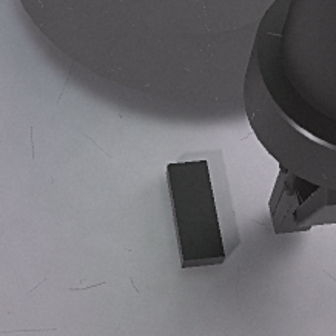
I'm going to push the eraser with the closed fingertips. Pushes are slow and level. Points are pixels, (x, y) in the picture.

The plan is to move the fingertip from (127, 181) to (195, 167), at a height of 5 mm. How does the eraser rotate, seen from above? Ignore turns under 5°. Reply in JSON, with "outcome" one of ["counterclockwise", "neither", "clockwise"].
{"outcome": "clockwise"}
